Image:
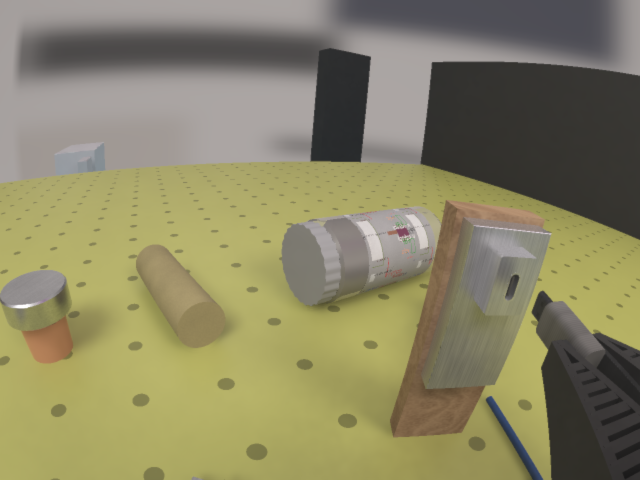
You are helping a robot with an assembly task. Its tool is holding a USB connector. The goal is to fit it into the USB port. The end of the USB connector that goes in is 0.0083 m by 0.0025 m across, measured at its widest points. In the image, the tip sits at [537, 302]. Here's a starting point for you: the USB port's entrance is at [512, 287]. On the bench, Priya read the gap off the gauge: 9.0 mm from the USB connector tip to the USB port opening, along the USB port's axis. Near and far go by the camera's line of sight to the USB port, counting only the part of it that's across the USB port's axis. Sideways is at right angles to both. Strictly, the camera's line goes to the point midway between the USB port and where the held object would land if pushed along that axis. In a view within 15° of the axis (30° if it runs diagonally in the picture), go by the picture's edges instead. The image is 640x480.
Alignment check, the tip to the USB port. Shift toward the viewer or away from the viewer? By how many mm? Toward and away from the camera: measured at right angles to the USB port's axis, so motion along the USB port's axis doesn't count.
toward, 3.5 mm
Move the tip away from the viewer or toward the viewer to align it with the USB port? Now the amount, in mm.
toward, 3.5 mm
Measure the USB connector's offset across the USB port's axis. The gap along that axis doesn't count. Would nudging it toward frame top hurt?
Yes
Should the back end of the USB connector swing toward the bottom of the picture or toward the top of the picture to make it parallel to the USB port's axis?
up
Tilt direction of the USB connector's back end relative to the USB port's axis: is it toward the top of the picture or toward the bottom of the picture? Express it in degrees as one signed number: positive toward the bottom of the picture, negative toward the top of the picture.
4
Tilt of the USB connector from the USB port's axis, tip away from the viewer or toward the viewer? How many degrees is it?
toward, 4°
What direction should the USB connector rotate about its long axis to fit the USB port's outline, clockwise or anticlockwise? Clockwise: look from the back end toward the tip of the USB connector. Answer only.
clockwise
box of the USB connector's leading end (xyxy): [531, 290, 544, 313]
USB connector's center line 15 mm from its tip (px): [564, 335]
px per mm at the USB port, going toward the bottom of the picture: 3.3
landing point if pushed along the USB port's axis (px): [523, 287]
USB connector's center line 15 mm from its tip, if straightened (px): [565, 331]
